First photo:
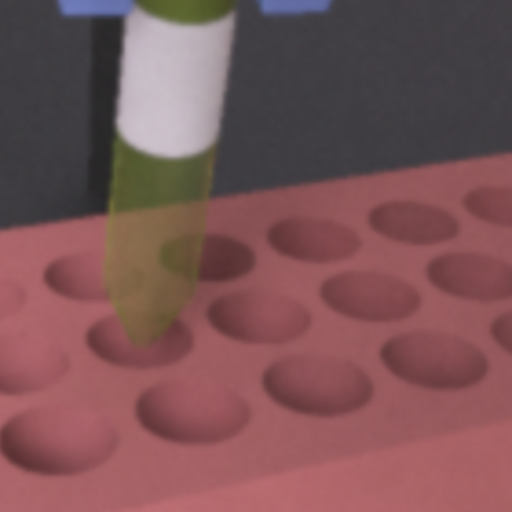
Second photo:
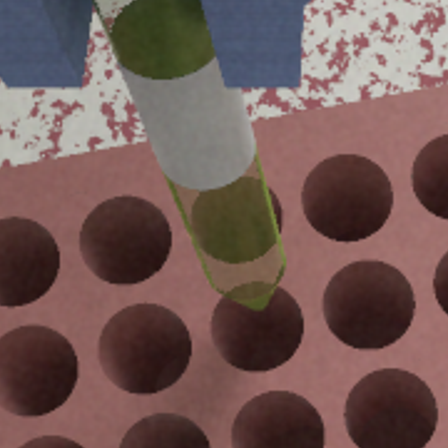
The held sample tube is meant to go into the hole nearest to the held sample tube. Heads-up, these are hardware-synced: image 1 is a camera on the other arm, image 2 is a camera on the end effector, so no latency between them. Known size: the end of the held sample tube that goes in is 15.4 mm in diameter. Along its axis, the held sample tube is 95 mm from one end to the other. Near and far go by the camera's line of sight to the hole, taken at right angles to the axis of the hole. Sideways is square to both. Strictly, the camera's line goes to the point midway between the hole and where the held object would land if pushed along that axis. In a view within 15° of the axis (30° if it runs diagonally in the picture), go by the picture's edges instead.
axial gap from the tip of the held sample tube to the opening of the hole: 3 mm
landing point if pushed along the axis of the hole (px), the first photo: (142, 352)
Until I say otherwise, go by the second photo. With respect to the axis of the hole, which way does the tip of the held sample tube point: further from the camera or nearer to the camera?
nearer
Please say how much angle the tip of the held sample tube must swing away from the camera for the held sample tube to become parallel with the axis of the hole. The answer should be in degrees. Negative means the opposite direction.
12
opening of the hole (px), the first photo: (140, 338)
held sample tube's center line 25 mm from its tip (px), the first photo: (155, 231)
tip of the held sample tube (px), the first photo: (142, 340)
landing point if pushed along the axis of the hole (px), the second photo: (260, 305)
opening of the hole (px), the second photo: (257, 326)
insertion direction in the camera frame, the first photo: [-0.07, 0.88, 0.47]
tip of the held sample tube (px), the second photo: (257, 301)
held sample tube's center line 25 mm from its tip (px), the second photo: (233, 229)
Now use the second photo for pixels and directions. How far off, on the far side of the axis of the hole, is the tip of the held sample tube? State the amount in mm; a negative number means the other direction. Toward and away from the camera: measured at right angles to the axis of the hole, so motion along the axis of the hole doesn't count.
3
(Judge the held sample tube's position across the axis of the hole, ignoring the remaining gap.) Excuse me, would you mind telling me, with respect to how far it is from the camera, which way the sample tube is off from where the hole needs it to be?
Too far from the camera
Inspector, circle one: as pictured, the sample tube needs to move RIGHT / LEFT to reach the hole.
Left
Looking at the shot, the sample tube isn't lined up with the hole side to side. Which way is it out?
Right
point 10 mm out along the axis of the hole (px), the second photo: (248, 312)
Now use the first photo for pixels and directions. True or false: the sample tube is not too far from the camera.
True
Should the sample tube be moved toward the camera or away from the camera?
away from the camera
